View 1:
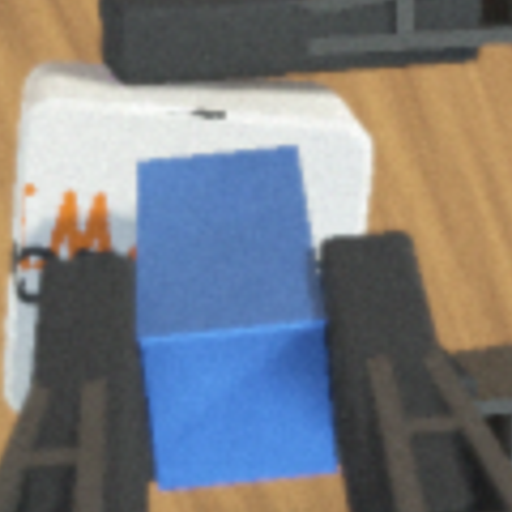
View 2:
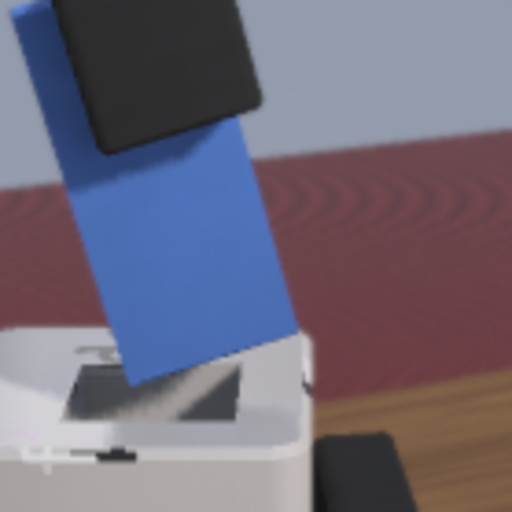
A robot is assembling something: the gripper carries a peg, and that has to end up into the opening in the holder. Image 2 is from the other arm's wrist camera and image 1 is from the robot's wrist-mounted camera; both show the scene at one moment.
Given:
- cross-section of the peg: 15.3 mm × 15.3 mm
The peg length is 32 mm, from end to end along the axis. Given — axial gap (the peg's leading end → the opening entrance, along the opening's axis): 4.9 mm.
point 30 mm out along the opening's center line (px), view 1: [244, 346]
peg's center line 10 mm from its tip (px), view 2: [171, 235]
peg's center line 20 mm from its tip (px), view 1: [233, 330]
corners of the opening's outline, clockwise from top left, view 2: [81, 364], [242, 362], [235, 420], [59, 421]
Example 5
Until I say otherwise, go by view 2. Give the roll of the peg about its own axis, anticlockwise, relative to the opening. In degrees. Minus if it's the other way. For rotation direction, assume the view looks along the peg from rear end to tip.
+11.5
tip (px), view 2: [203, 339]
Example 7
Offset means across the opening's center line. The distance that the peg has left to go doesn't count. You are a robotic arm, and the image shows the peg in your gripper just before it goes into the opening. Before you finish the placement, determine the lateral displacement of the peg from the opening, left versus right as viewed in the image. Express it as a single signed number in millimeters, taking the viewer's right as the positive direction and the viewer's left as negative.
+4.6 mm
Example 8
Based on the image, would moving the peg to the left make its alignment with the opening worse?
No
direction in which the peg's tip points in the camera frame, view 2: [0.28, 0.90, 0.33]
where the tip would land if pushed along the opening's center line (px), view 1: [220, 208]
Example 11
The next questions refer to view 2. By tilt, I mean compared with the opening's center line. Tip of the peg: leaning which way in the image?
Right
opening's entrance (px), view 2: [154, 391]
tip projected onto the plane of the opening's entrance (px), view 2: [204, 390]
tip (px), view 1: [224, 221]
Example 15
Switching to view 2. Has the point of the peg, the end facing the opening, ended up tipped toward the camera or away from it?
Toward the camera
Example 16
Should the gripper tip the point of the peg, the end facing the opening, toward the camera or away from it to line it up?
Away from it
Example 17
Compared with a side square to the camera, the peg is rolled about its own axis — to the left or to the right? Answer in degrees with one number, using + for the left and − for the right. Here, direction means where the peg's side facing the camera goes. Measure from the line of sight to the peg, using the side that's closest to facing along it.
-3.1
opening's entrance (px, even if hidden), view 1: [216, 253]
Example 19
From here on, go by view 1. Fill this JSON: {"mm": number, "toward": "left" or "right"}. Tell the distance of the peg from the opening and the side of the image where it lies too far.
{"mm": 1.7, "toward": "right"}
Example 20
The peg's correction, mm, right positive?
-1.7 mm
